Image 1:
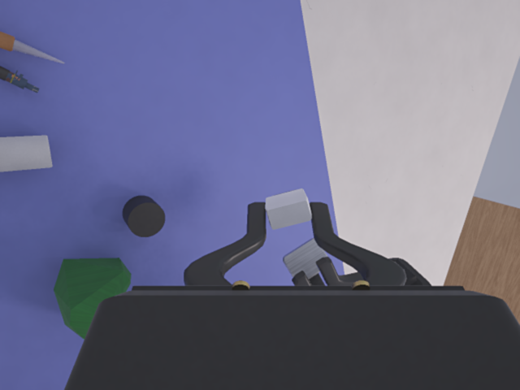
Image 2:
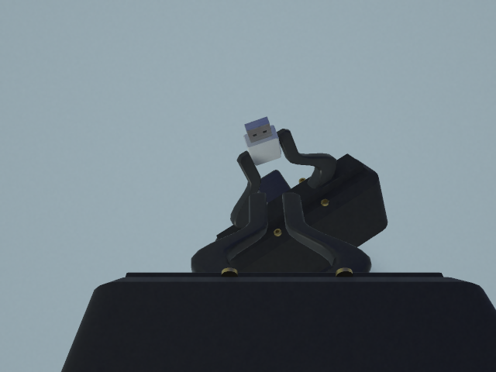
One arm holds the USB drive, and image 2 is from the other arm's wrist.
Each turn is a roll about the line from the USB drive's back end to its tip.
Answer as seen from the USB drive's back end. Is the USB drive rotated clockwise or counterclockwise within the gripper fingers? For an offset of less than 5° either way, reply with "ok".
counterclockwise
